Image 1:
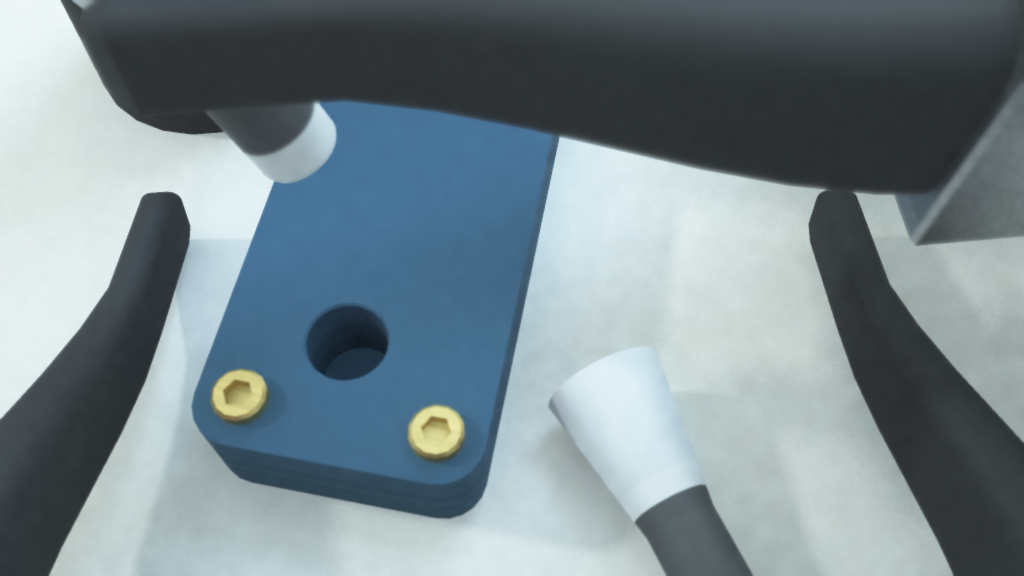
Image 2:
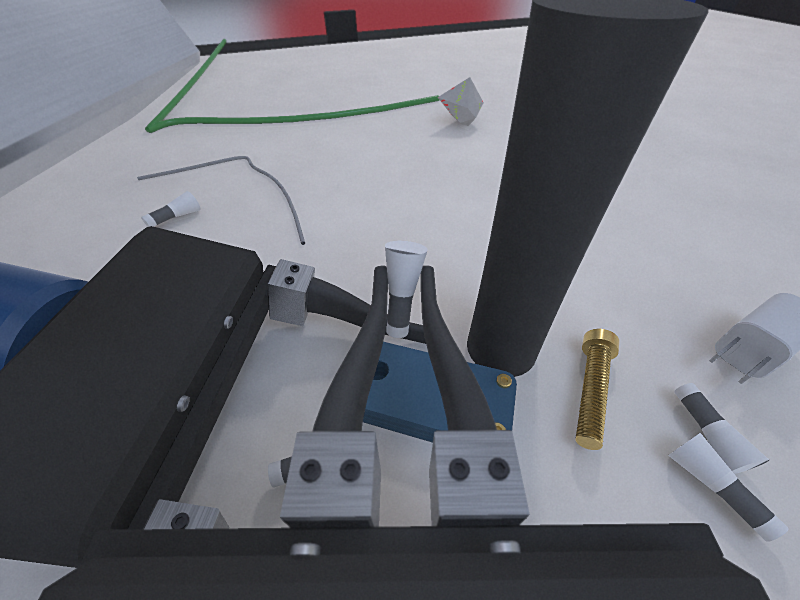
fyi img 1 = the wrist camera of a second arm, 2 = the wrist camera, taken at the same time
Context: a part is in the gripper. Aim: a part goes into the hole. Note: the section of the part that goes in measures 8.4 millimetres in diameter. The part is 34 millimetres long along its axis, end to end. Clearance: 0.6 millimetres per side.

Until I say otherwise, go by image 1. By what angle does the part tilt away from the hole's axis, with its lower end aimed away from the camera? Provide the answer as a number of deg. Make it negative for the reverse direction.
-11

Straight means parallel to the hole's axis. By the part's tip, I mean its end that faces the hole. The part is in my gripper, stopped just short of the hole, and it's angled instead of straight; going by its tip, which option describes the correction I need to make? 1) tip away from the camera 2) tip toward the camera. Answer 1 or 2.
1

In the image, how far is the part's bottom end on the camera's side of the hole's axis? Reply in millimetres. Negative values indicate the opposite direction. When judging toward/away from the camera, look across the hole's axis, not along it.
-8.8

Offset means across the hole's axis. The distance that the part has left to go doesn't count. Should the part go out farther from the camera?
No
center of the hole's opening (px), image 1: (347, 341)
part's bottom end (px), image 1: (299, 149)
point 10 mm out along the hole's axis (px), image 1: (333, 301)
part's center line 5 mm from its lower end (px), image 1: (271, 116)
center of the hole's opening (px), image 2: (377, 370)
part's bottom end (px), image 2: (397, 332)
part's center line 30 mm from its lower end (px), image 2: (405, 258)
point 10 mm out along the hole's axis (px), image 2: (376, 356)
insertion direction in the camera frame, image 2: [-0.01, 0.68, 0.73]
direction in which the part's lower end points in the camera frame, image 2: [-0.11, 0.89, 0.44]
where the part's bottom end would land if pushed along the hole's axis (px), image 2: (398, 368)
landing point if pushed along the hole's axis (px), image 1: (338, 275)

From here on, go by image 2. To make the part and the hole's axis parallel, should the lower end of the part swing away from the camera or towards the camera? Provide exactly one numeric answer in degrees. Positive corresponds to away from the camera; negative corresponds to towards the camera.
20

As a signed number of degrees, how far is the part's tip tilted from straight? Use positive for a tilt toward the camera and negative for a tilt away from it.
+20°
